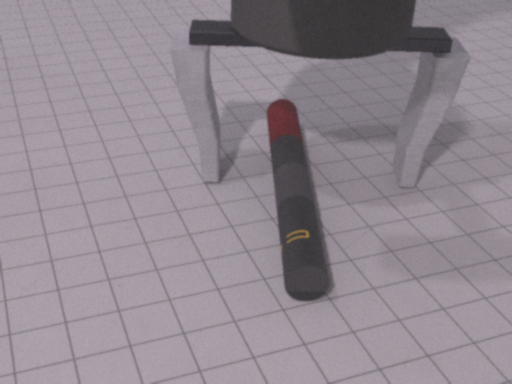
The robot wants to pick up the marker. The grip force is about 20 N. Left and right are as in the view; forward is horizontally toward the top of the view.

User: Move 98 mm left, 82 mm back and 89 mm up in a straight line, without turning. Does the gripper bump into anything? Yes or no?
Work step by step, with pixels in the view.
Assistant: Path of the gripper's tip: (307, 172) to (16, 42)
Height above the table: 2 mm to 92 mm
Nothing is in the way.
Answer: No
